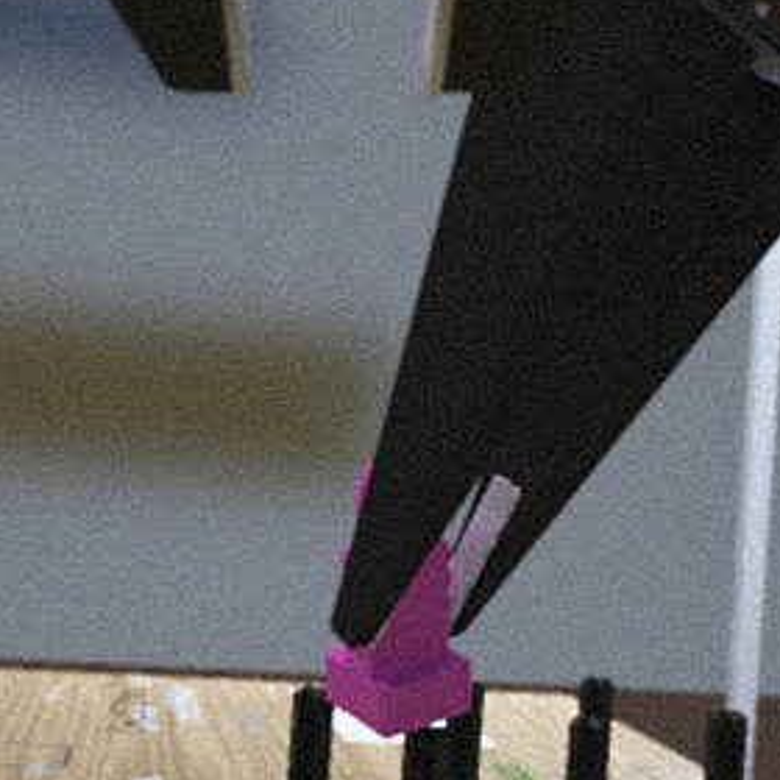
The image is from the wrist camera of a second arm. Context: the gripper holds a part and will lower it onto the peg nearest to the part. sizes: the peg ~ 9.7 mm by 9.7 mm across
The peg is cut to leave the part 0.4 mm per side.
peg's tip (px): (428, 726)
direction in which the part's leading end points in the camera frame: [0.02, 0.96, 0.27]
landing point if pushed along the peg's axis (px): (396, 727)
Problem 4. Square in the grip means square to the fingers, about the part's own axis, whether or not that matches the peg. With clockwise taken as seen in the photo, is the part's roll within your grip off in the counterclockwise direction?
No
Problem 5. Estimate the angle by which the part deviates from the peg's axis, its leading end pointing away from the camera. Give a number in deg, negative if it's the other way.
17
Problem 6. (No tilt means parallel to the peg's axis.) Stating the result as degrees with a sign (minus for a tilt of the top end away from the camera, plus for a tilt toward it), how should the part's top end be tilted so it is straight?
-17°
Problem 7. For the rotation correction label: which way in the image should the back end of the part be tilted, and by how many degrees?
Right, 4°
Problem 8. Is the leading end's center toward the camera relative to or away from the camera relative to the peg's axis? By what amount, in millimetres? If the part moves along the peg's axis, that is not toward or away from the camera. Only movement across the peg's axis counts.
Hard to tell from this view: probably between 15 mm toward and 2 mm toward. I'd look again from closer, or from another side.
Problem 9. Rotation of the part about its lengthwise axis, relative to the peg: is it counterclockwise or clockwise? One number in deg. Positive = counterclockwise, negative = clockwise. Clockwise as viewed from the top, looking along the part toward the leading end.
1
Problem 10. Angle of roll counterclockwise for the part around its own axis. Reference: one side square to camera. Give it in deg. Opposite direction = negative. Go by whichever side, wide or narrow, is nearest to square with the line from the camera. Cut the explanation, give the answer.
35
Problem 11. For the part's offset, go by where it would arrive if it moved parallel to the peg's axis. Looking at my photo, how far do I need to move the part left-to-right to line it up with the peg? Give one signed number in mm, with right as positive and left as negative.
+6 mm
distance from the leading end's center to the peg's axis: 8 mm
